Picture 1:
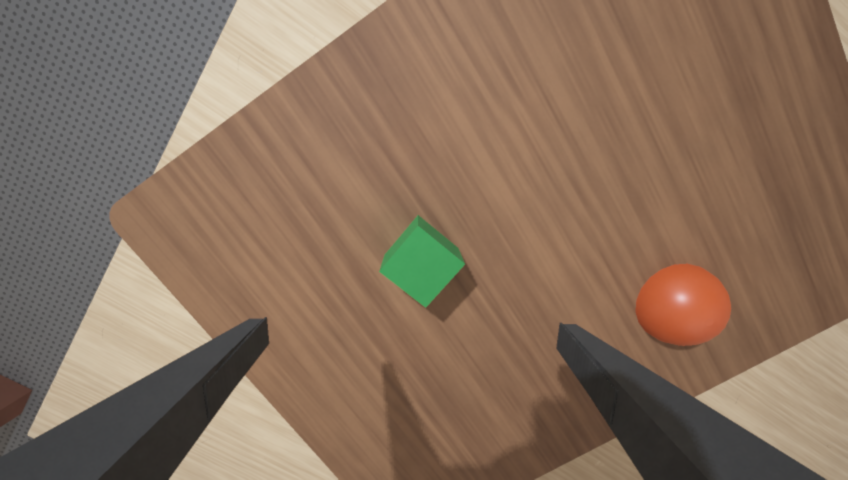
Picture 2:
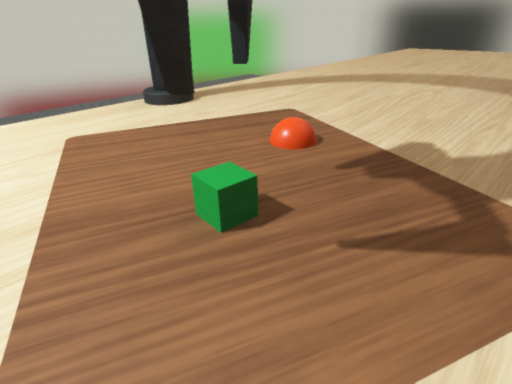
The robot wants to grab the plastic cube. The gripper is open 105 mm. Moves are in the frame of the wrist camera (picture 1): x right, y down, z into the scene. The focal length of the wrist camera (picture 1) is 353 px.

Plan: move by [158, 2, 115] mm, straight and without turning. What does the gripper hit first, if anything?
The dome
